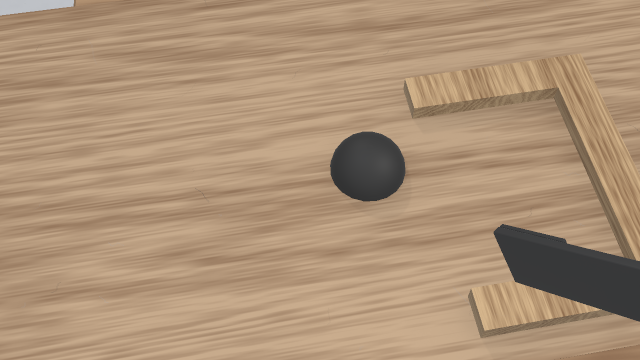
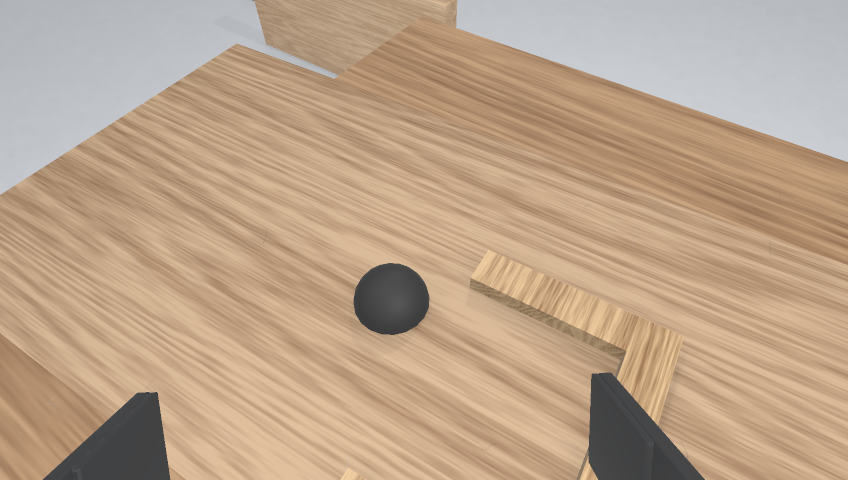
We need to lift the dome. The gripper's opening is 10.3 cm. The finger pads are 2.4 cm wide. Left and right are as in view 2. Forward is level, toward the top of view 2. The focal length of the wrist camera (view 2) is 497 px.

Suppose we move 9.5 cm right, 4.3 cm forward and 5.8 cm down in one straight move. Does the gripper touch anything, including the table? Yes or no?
No
